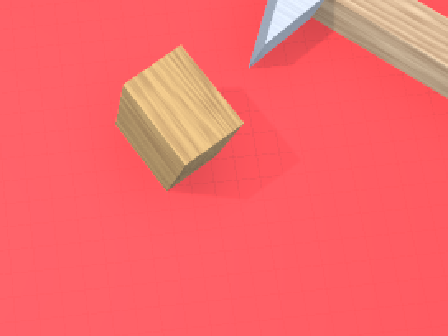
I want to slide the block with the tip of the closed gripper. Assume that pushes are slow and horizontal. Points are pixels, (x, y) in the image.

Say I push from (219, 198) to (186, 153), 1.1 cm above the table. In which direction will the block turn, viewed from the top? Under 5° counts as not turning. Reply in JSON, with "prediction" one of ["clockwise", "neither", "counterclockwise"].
{"prediction": "neither"}
